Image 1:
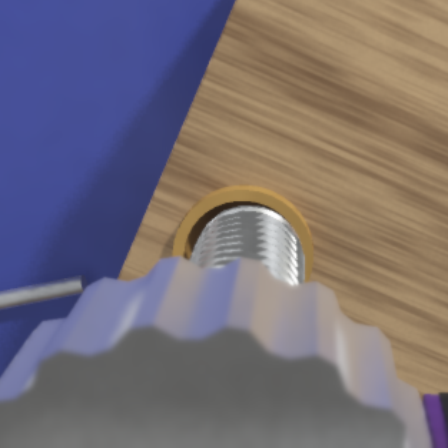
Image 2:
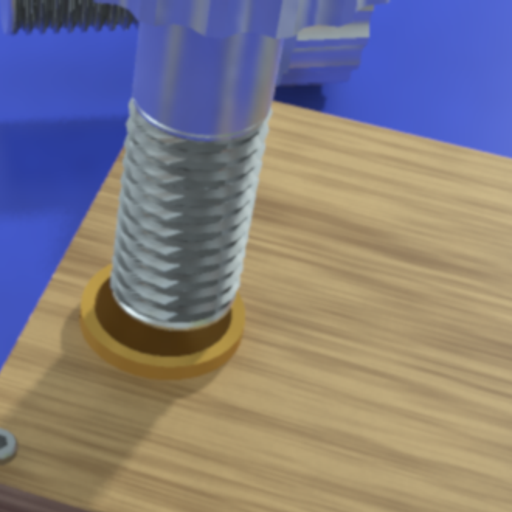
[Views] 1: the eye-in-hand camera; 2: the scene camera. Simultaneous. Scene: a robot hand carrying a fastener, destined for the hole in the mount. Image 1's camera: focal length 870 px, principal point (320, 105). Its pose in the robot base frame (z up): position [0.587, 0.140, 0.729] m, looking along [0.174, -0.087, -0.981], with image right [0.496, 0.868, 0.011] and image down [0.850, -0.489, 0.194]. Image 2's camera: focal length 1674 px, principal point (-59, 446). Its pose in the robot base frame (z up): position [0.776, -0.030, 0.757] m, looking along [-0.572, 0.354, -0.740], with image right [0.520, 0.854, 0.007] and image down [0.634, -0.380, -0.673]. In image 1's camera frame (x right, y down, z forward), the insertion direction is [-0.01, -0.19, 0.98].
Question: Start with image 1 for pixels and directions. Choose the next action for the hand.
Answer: Shift the fastener 1.2 mm to the left and 1.5 mm away from the viewer. Then slide it straight in.
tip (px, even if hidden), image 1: (249, 256)
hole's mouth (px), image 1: (243, 257)
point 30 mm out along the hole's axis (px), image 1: (227, 330)
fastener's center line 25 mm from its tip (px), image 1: (238, 316)
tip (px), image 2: (173, 290)
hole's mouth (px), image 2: (162, 308)
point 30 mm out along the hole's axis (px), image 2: (185, 154)
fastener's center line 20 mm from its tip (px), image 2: (187, 189)
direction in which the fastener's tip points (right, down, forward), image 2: [-0.01, 0.67, 0.74]
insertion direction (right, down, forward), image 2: [-0.01, 0.67, 0.74]
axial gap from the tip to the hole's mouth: 2.7 mm
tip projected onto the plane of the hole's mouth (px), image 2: (171, 303)
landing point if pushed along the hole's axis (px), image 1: (250, 250)
